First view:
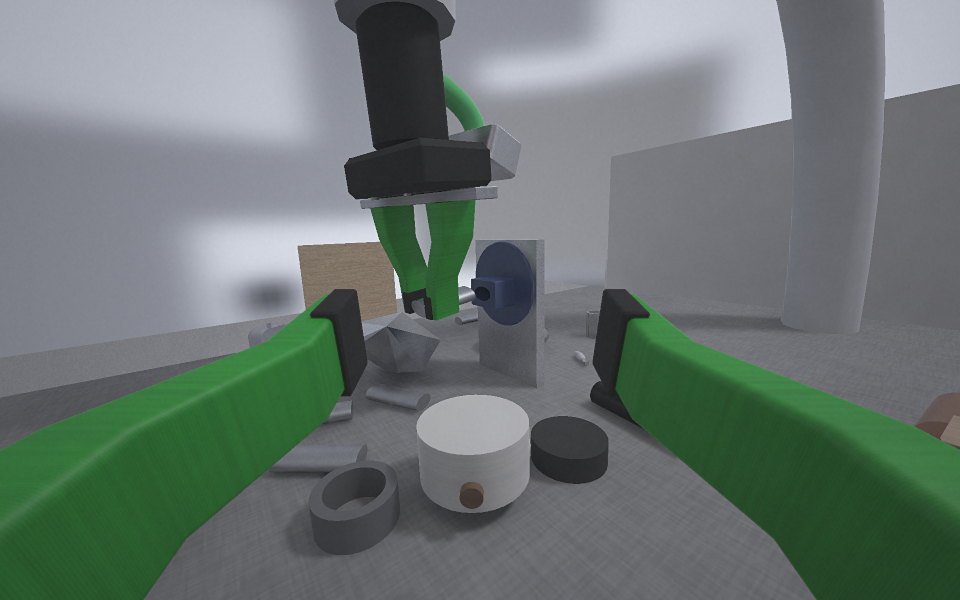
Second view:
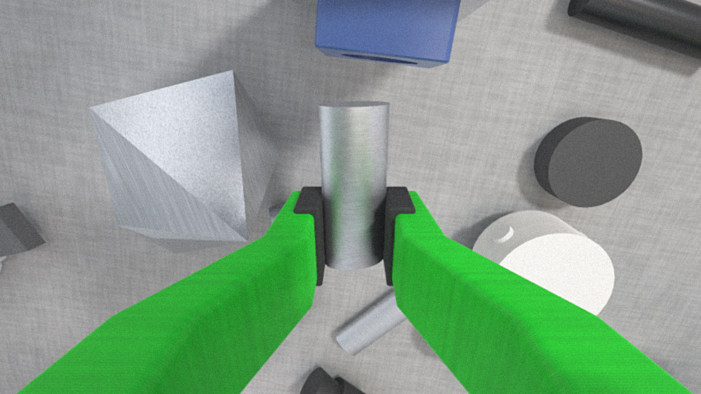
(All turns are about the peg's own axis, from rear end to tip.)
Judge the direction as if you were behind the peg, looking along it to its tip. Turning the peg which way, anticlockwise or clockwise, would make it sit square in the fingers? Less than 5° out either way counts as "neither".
anticlockwise

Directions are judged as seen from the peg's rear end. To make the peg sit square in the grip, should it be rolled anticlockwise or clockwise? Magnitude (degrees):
anticlockwise, 13°

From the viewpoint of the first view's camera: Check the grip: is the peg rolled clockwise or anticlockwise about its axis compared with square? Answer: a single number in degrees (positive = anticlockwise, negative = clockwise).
-13

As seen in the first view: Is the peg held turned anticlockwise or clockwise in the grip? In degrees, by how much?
clockwise, 13°
